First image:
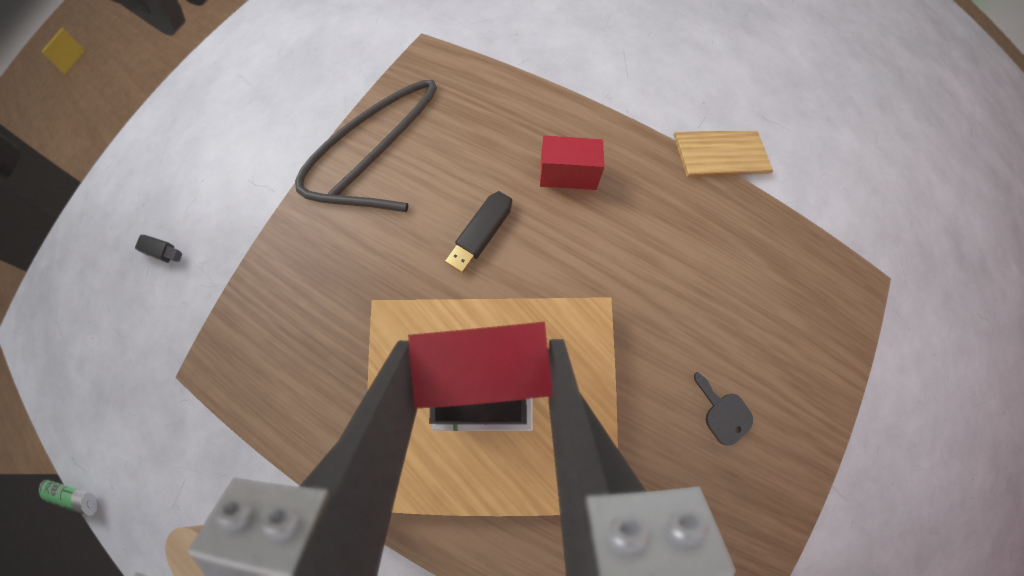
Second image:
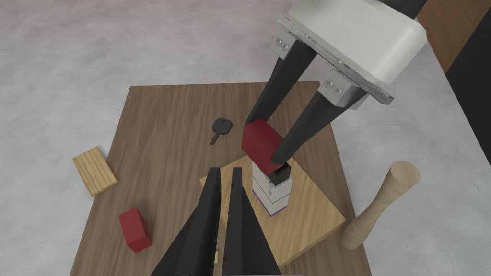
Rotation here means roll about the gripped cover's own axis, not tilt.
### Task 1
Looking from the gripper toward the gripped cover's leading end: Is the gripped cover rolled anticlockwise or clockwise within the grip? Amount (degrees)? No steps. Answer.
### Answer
anticlockwise, 5 degrees
